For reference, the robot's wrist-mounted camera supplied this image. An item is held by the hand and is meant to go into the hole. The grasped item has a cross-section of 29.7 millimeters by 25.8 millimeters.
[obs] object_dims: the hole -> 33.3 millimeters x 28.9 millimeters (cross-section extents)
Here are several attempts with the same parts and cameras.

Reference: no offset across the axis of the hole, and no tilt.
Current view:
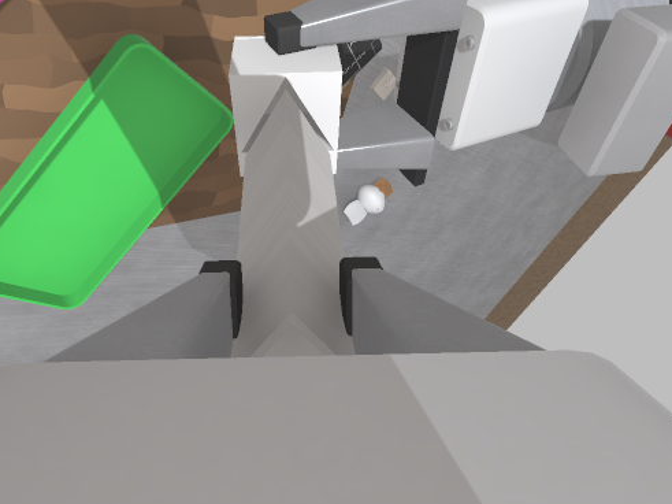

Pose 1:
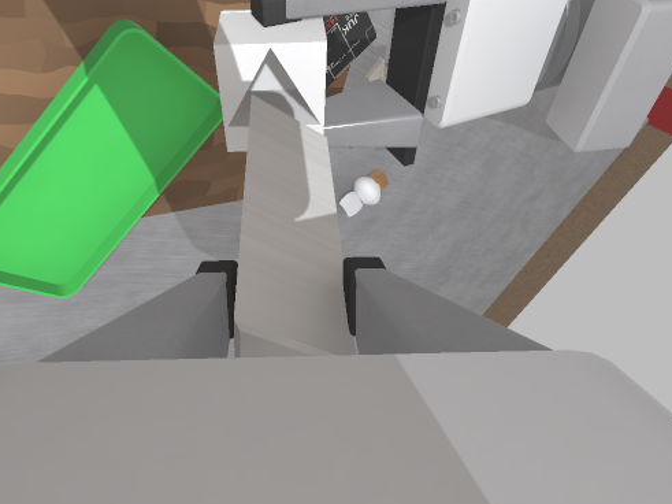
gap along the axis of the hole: 9.1 mm
